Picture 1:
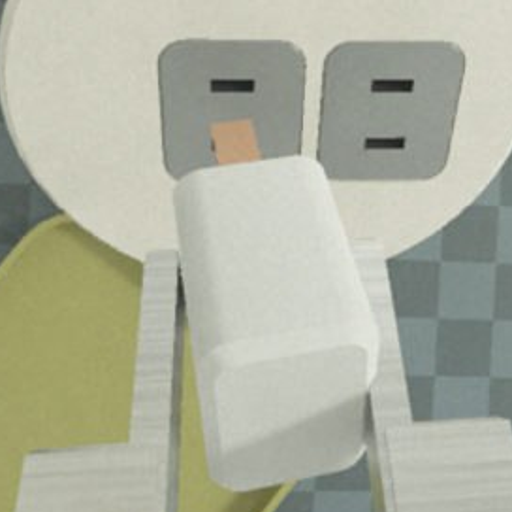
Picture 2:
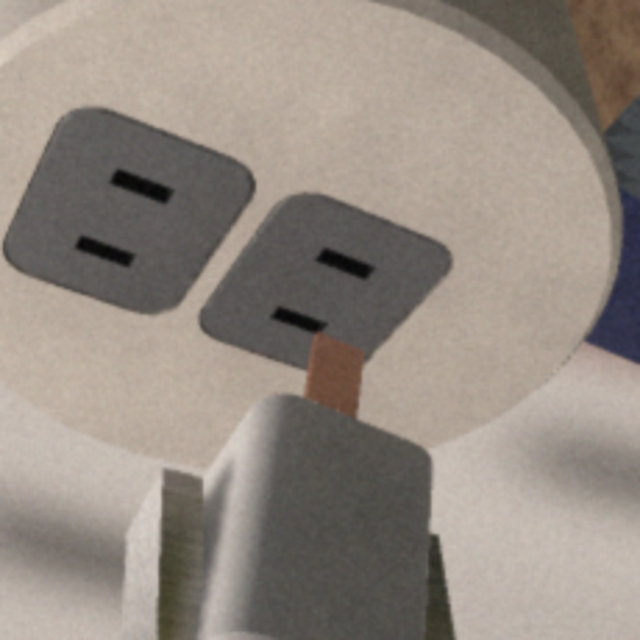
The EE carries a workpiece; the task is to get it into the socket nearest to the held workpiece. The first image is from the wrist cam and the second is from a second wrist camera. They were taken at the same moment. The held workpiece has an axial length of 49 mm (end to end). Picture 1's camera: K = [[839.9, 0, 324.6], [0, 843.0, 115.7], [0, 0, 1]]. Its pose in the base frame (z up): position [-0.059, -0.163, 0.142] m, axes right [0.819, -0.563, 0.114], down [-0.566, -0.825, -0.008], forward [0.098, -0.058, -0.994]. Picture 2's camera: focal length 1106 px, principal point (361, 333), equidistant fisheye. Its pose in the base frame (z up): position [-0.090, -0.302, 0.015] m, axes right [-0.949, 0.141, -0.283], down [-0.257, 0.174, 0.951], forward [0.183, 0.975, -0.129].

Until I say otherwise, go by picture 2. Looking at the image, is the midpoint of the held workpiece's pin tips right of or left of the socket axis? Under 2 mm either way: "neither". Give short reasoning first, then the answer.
Tip at (316, 374), socket at (321, 293)
Gap along the axis ≈ 12.5 mm
Pushed straight in, it lands at (316, 299)
Its miss has a component of 4.8 px left
Scale that way ≈ 7.6 px/mm
Offset = 4.8 / 7.6 = 0.6 mm
So: neither

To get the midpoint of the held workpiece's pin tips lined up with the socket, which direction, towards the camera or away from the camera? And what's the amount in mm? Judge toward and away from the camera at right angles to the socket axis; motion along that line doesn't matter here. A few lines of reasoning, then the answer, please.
Picture 2: tip at (316, 374), socket at (321, 293)
Picture 1: tip at (232, 153), socket at (232, 116)
Let g be the gap along the axis, d the offset away from picture 2's camera, and s the offset to the right in picture 2
s ≈ -0.6 mm
In picture 2 it looks 10.1 mm out along the axis: 0.74 g + 0.67 d = 10.1
In picture 1 it looks 6.1 mm out along the axis: 0.58 g - 0.72 d + 0.38 s = 6.1
Solving: g = 12.5 mm, d = 1.3 mm
So: towards, 1.3 mm

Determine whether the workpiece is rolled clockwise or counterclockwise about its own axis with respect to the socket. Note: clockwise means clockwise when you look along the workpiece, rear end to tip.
counterclockwise

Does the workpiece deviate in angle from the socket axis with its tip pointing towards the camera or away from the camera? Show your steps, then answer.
If it were straight, the workpiece would be seen about 52° from end-on
It's seen about 46° from end-on
Its rear end leans 52 - 46 = 6° towards the camera, so its tip points away from the camera
So: away

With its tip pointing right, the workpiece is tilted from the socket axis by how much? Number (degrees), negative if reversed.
+6

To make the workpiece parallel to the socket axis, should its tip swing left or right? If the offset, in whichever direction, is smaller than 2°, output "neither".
left

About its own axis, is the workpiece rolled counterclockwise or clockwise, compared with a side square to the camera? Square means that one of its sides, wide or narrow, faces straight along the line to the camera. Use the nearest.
clockwise

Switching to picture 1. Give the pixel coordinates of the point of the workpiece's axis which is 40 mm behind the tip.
(278, 357)

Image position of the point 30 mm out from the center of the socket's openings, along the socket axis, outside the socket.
(233, 235)

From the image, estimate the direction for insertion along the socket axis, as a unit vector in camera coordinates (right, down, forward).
[-0.09, -0.58, 0.81]

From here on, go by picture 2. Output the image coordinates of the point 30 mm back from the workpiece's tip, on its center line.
(286, 574)

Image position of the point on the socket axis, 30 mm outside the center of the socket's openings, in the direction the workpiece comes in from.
(320, 488)

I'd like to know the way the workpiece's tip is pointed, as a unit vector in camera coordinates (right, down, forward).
[0.08, -0.69, 0.72]

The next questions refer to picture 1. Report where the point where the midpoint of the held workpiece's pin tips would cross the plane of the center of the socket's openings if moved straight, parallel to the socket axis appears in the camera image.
(232, 109)
